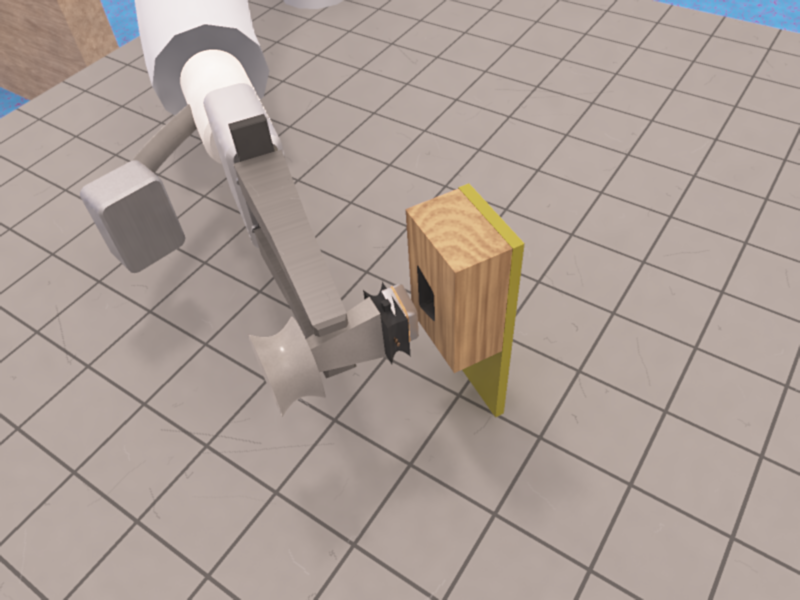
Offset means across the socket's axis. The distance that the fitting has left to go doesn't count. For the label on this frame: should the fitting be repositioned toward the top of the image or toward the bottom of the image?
Top
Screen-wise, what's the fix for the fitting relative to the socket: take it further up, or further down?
Take it further up on the screen.
